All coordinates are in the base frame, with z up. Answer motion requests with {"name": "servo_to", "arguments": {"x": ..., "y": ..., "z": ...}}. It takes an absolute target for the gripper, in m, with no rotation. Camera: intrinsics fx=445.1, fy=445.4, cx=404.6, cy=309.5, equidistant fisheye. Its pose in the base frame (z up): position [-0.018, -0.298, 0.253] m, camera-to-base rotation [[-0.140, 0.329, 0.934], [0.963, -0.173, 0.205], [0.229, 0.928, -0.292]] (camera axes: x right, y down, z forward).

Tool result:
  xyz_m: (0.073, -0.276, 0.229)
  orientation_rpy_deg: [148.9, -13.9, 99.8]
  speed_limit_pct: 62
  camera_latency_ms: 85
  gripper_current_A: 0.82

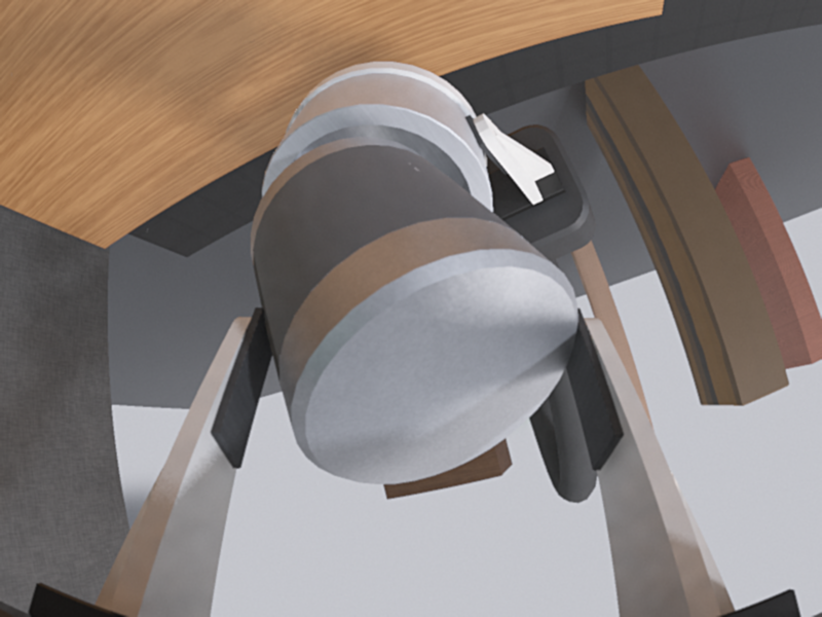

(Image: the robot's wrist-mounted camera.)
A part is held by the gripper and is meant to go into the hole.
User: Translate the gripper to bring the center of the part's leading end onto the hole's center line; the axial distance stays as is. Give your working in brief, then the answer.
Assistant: Now at (0.073, -0.276, 0.229)
Move by (0.000, 0.005, 0.002)
x: 0.073 + 0.000 = 0.073
y: -0.276 + 0.005 = -0.271
z: 0.229 + 0.002 = 0.231
Answer: {"name": "servo_to", "arguments": {"x": 0.073, "y": -0.271, "z": 0.231}}
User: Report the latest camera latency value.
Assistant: 85 ms
